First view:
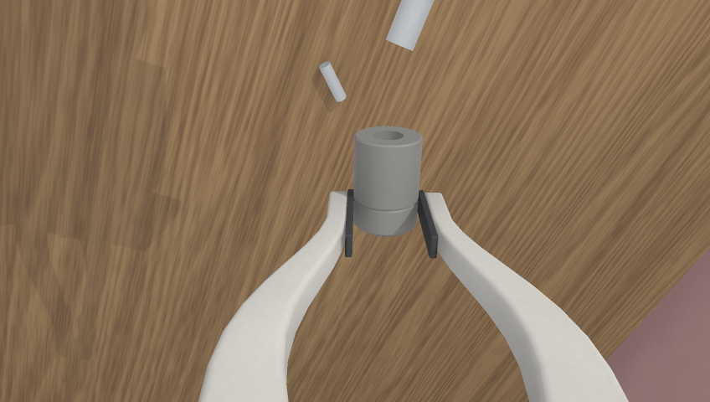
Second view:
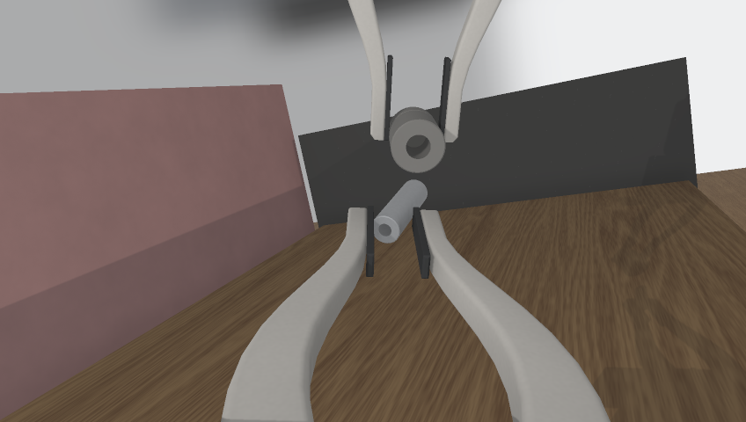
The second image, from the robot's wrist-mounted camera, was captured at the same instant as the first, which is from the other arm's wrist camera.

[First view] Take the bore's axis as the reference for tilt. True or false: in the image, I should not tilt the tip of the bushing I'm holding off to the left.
True
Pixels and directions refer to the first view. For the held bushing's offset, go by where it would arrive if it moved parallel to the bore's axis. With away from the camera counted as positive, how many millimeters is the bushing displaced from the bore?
8.2 mm
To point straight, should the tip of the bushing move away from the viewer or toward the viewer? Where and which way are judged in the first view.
away
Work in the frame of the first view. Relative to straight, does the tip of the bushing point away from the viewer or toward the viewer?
toward
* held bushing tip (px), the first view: [399, 45]
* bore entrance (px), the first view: [388, 135]
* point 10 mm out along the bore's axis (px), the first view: [390, 95]
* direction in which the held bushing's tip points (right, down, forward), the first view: [-0.37, 0.87, 0.31]
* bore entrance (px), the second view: [418, 147]
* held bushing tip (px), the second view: [414, 191]
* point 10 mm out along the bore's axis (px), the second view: [421, 154]
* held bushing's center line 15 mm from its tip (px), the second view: [398, 213]
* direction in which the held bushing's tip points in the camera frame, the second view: [0.36, -0.40, 0.84]
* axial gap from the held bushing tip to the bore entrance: 20.8 mm
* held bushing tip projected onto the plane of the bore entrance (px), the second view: [409, 171]
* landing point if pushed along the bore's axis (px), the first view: [395, 126]
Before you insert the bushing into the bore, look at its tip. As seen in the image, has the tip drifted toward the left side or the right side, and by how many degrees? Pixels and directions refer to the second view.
The right side, 21 degrees
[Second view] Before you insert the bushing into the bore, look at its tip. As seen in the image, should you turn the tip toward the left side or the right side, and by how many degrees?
The left side, 21 degrees
